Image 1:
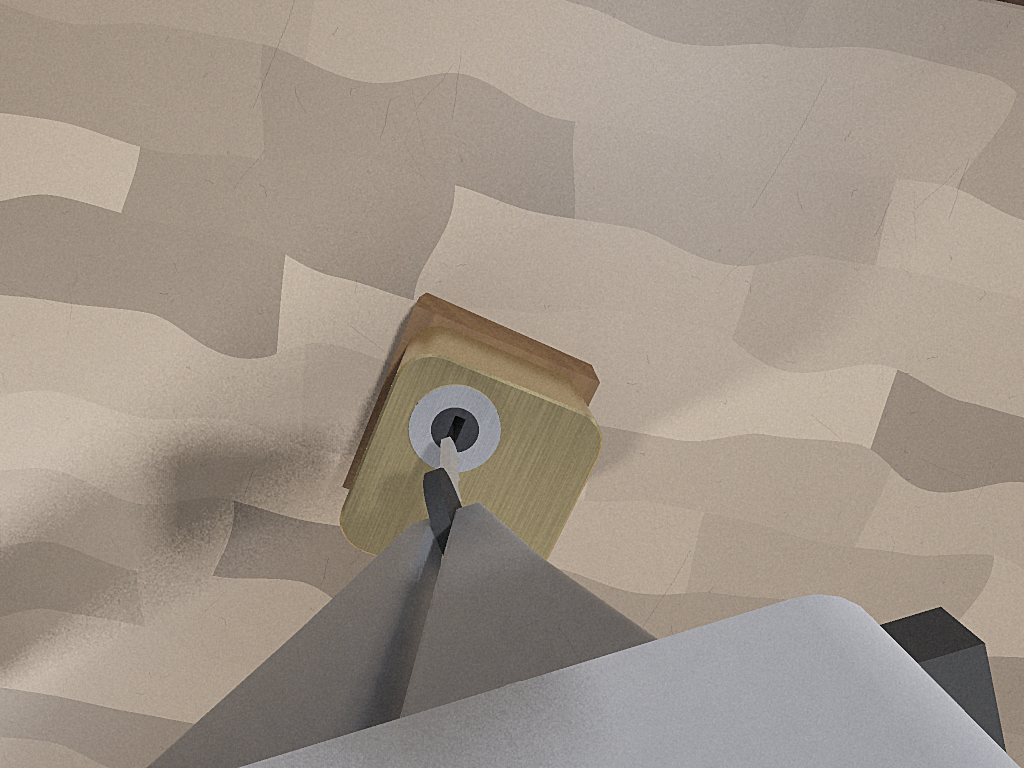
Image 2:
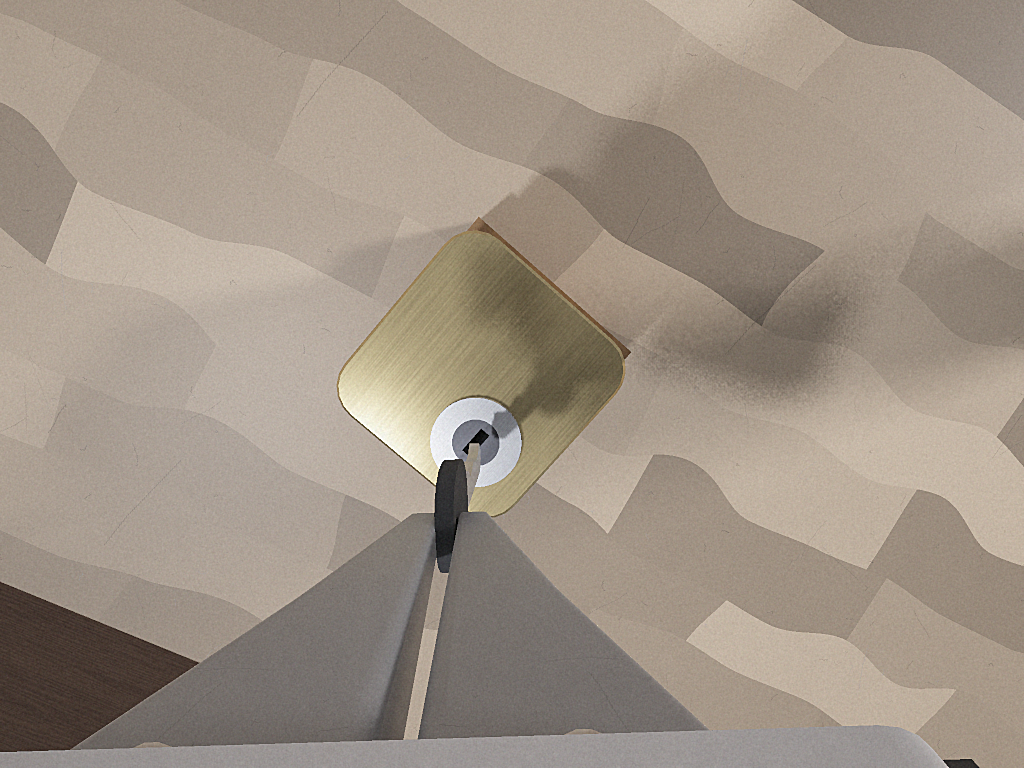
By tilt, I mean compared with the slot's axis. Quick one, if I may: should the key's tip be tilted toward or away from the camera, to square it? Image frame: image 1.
Toward
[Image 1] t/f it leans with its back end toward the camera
true
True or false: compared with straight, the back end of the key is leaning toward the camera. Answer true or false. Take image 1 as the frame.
true
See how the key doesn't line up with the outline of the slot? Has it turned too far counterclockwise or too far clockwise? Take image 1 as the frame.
counterclockwise
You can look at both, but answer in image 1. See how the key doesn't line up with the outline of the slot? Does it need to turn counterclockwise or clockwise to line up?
clockwise
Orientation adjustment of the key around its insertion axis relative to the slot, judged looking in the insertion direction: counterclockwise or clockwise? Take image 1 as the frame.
clockwise
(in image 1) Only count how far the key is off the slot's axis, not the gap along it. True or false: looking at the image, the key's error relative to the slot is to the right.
False
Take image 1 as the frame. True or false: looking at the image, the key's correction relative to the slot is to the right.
True
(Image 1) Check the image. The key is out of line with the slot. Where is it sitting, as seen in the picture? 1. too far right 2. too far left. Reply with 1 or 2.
2
